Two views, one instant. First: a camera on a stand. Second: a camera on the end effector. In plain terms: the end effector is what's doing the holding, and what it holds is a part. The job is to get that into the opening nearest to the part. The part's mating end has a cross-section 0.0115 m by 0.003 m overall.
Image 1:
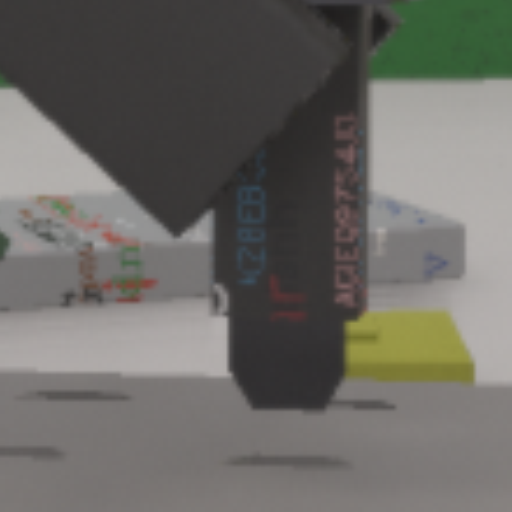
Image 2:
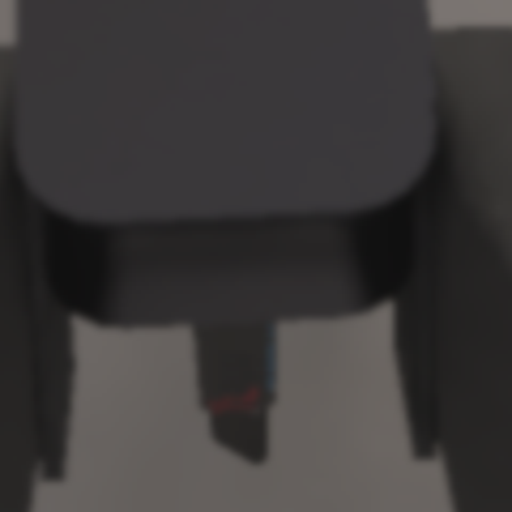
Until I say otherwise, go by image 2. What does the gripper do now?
It's lined up and straight, so push it straight in.
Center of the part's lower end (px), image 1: (289, 408)
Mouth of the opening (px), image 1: (289, 461)
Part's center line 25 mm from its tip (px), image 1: (290, 145)
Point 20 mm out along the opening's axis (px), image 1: (290, 255)
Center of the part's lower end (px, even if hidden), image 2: (235, 357)
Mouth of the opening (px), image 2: (236, 381)
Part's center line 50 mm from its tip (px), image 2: (222, 32)
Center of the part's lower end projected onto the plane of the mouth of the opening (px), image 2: (236, 381)
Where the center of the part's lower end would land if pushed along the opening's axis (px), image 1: (289, 461)
